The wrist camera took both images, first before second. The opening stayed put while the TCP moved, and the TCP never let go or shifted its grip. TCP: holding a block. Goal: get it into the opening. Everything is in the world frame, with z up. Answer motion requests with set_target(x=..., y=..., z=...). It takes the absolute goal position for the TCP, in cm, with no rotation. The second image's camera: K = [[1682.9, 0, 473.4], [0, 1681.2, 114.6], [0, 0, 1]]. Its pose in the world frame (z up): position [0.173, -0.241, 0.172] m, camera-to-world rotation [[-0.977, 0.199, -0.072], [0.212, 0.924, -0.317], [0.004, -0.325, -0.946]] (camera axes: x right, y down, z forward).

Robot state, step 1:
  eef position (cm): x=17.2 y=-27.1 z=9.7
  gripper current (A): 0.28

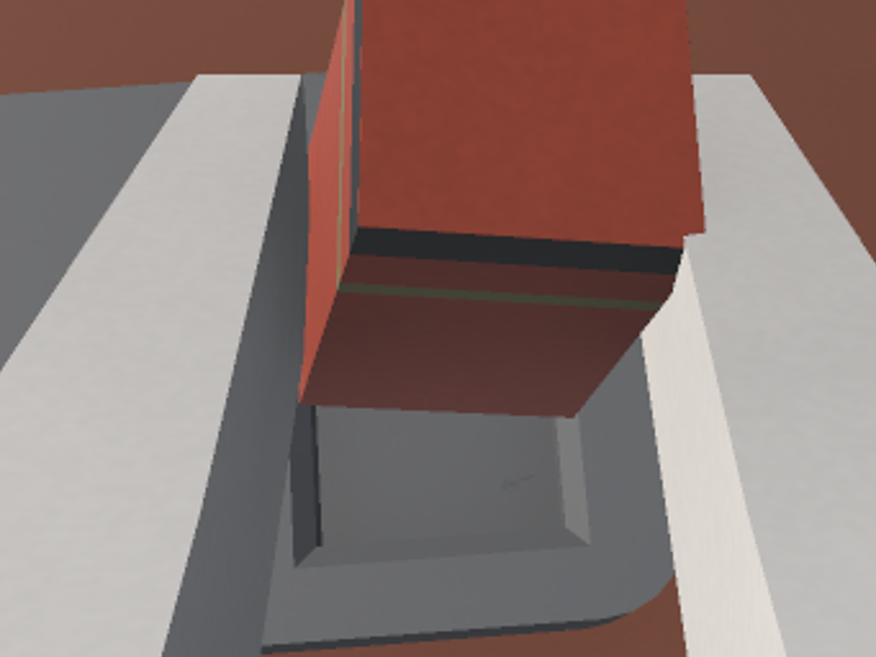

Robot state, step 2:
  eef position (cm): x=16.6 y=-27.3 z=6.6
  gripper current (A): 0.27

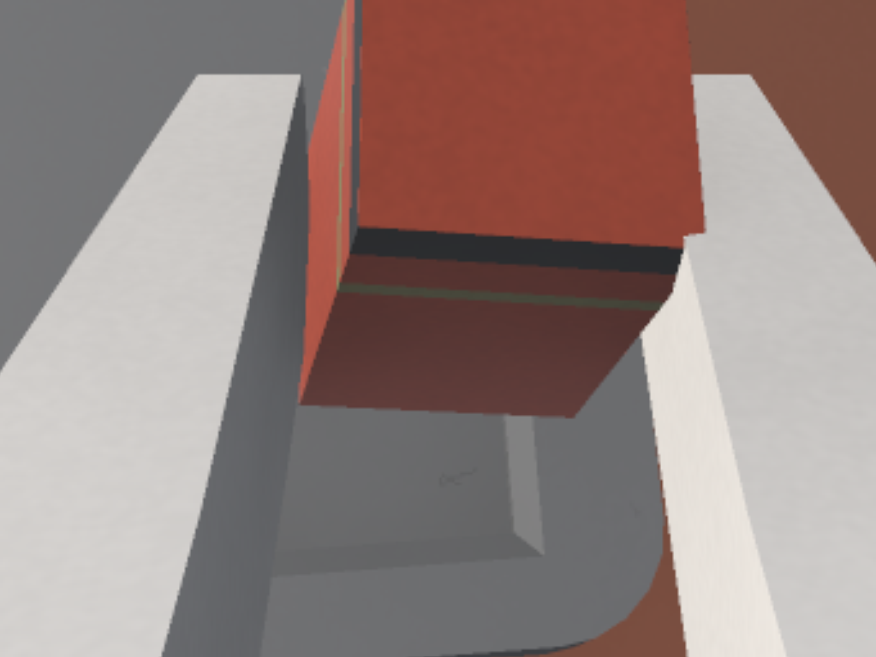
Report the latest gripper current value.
0.27 A
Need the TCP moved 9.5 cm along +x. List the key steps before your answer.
Now at x=16.6 y=-27.3 z=6.6
Move by x=9.5 y=0.0 z=0.0
x: 16.6 + 9.5 = 26.1
y: -27.3 + 0.0 = -27.3
z: 6.6 + 0.0 = 6.6
So: set_target(x=26.1, y=-27.3, z=6.6)
